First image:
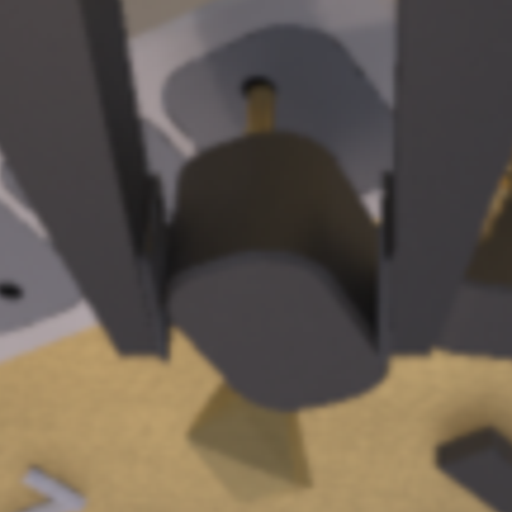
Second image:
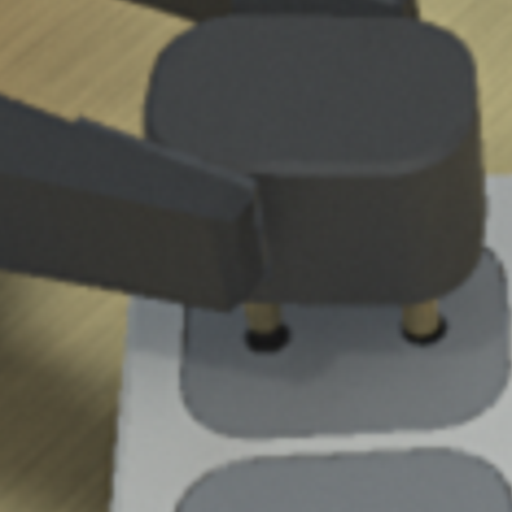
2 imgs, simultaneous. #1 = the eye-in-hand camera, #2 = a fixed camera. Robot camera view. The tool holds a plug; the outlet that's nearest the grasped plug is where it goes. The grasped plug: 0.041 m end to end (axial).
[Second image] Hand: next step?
Turn the plug 5° counterclockwise, as seen from its rear end. Then slide it straight in.

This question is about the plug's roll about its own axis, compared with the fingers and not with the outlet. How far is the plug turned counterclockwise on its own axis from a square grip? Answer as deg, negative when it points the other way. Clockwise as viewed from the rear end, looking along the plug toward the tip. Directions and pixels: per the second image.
24
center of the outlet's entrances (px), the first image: (290, 127)
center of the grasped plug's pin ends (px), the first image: (289, 134)
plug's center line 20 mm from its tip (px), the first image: (284, 229)
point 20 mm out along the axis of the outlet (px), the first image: (285, 220)
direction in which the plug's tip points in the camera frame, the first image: [0.00, -0.82, 0.57]
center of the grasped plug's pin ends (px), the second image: (343, 322)
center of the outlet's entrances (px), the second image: (345, 331)
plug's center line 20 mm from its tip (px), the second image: (327, 213)
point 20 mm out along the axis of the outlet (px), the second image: (330, 223)
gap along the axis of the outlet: 1.8 mm
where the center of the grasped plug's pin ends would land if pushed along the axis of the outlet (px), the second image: (344, 332)
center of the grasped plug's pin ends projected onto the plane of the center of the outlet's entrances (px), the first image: (290, 126)
